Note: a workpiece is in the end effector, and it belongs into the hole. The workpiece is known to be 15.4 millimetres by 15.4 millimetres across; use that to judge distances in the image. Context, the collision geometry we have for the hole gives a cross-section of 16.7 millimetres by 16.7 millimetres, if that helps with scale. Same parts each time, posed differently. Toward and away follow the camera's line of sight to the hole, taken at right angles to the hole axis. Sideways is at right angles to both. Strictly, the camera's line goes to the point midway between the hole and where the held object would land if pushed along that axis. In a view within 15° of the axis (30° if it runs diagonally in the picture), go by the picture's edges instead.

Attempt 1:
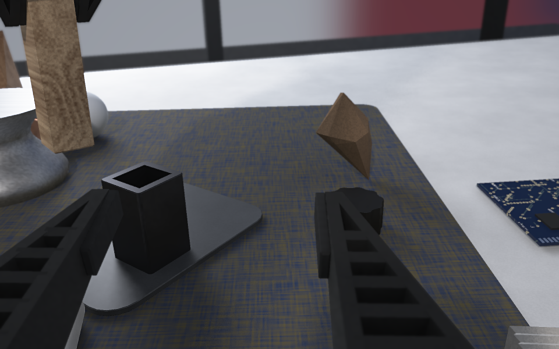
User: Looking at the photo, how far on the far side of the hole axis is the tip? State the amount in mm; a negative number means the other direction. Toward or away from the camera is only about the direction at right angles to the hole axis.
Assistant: 14.9
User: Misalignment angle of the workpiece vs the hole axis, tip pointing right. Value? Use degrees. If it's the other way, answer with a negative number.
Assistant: -2
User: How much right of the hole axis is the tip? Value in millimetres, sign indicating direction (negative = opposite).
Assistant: -25.6
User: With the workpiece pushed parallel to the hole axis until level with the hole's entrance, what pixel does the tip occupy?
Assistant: (73, 172)

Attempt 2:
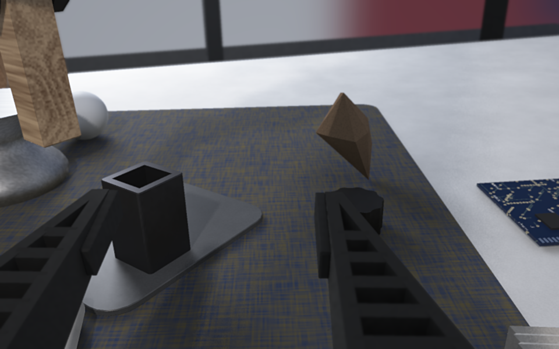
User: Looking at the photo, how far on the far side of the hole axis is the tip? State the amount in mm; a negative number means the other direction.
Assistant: 14.6
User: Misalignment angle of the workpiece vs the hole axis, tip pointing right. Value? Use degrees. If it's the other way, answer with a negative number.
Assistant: 1
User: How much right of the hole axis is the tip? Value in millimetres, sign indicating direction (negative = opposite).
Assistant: -30.2
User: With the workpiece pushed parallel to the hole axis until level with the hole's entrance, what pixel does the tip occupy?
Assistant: (61, 175)

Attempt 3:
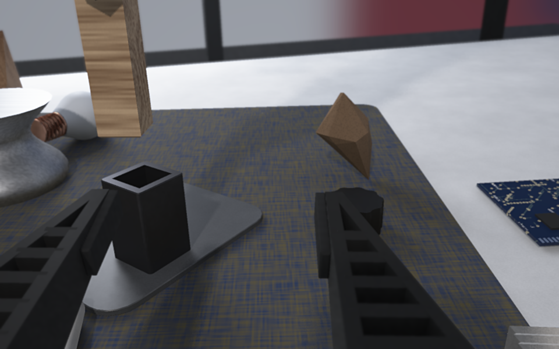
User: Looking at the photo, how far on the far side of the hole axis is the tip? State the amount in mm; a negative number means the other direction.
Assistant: -8.3
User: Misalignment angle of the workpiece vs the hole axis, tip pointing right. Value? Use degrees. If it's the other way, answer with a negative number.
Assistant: 0
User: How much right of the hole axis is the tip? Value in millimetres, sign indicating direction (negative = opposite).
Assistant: -3.1
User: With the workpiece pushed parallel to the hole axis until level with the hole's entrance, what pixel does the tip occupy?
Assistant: (135, 185)

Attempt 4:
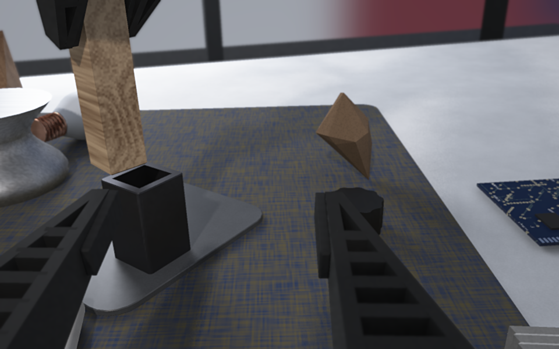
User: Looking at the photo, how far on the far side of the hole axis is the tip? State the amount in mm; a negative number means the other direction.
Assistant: -0.7
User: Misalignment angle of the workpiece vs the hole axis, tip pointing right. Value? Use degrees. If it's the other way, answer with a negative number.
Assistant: 0
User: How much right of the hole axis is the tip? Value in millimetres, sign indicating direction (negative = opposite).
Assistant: -7.9
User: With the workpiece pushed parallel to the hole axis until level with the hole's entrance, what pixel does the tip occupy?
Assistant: (121, 179)

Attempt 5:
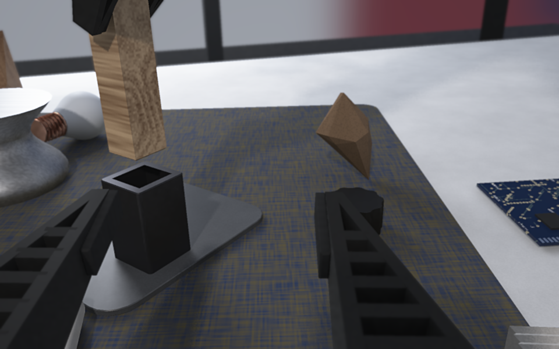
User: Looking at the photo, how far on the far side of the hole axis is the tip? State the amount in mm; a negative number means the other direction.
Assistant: 0.0
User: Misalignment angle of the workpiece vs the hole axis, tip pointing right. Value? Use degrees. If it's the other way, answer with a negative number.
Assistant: 0
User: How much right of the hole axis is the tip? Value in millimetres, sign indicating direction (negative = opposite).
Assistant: 0.0
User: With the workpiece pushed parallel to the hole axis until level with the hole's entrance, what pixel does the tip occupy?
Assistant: (142, 176)

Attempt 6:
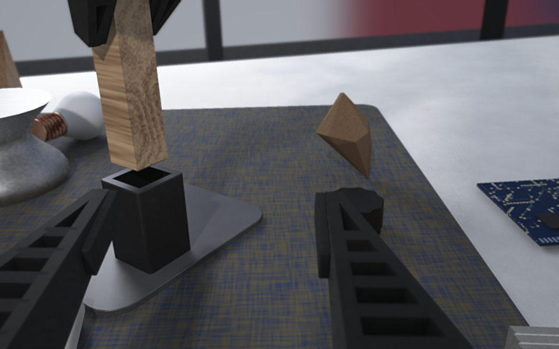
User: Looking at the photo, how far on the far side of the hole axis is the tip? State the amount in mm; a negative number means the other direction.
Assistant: 0.0
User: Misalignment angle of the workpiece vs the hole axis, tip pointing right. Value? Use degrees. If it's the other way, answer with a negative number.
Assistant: 0
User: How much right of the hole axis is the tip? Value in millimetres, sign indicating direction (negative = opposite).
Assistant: 0.0
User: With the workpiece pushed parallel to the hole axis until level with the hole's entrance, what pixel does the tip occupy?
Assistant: (142, 176)

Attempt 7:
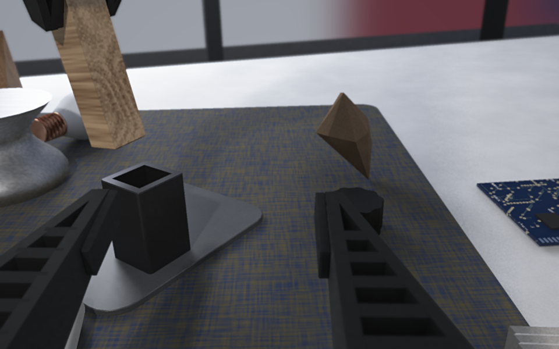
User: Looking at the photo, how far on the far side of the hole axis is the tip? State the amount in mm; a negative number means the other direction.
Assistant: 8.8
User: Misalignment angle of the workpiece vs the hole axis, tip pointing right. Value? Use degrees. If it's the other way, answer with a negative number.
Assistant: 8
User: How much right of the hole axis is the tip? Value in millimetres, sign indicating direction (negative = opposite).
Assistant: -6.7
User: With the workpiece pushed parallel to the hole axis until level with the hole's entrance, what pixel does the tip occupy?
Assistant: (123, 170)

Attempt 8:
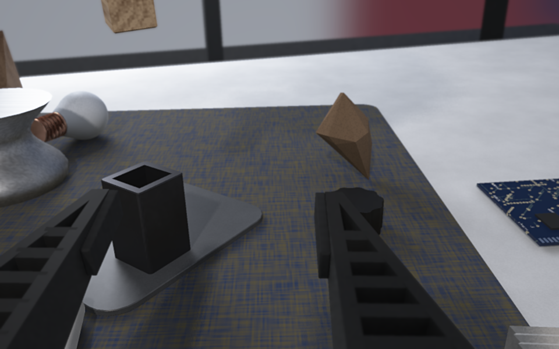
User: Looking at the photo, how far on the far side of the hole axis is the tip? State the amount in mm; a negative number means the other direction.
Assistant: 3.5
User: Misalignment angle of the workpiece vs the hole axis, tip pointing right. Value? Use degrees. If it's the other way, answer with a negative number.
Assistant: 2
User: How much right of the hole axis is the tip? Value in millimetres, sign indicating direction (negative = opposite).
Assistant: 3.8
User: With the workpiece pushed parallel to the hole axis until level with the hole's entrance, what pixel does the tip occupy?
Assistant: (151, 171)
